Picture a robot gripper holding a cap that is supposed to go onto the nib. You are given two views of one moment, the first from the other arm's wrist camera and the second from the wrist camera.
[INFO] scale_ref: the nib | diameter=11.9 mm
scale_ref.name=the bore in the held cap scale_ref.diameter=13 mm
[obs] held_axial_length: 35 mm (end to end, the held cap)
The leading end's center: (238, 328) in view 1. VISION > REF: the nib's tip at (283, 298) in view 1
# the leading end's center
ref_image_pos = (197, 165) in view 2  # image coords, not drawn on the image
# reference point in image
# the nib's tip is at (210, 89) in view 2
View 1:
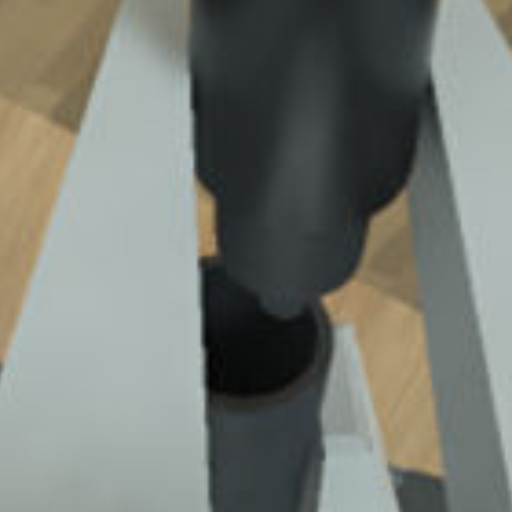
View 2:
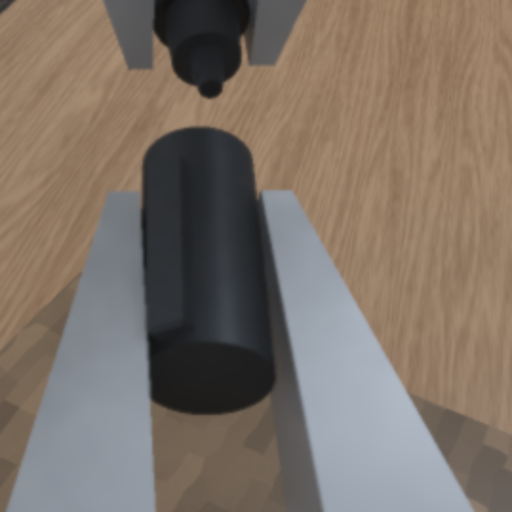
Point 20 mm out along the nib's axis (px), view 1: (268, 448)
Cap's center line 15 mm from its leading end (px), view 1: (221, 434)
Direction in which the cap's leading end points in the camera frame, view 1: [0.05, -0.77, -0.64]
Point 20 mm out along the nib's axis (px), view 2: (224, 189)
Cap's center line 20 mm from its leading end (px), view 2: (202, 278)
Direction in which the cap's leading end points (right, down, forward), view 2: [0.04, -0.69, 0.72]
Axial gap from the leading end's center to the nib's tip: 10.6 mm
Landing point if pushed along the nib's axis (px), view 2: (191, 114)
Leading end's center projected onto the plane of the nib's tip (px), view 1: (244, 245)
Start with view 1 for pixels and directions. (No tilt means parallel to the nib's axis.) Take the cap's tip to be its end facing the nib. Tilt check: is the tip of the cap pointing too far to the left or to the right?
right
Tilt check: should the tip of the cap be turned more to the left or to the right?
left
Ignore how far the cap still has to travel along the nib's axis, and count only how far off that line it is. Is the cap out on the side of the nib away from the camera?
Yes
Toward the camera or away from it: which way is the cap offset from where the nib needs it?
Away
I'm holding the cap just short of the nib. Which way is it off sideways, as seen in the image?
Left.
